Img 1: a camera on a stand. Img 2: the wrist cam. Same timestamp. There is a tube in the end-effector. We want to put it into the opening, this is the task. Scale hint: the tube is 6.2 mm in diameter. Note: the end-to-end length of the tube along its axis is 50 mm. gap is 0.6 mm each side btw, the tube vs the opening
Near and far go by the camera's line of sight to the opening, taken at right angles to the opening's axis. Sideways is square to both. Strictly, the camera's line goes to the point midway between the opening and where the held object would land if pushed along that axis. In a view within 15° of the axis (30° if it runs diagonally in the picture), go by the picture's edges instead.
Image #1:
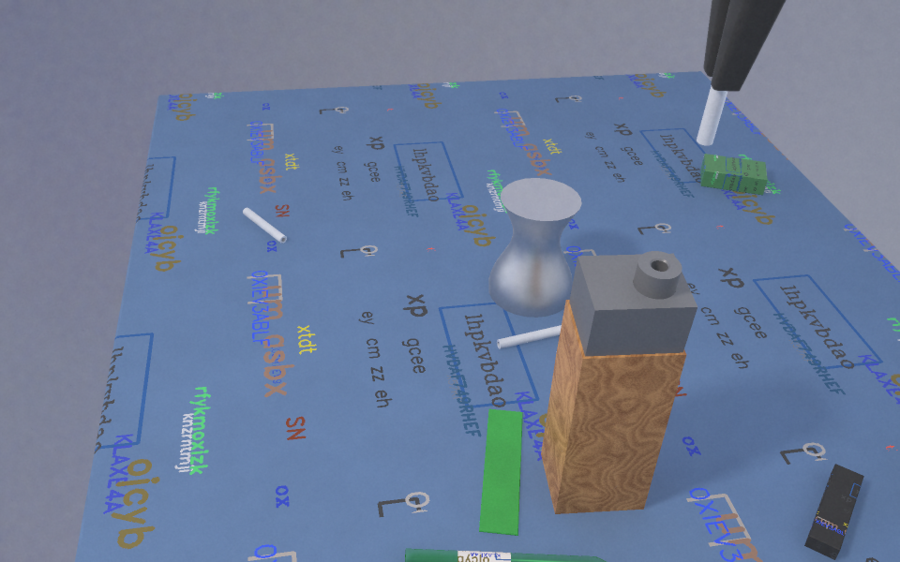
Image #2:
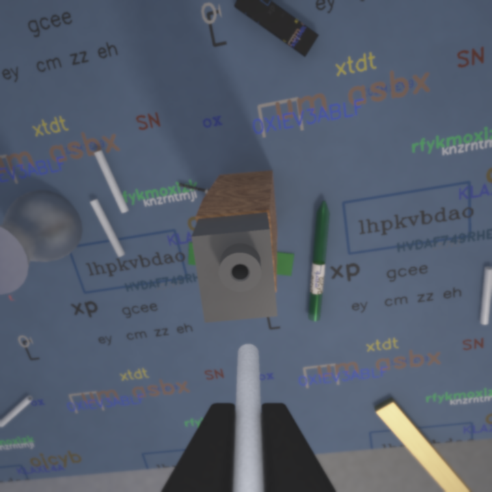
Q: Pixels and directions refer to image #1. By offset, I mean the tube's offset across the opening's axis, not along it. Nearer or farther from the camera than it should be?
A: nearer
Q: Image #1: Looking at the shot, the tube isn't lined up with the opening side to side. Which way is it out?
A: Right
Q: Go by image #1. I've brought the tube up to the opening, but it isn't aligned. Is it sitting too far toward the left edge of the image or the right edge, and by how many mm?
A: The right edge, 4.0 mm
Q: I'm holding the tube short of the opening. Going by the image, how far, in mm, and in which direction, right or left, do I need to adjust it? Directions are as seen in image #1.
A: 4.0 mm, left
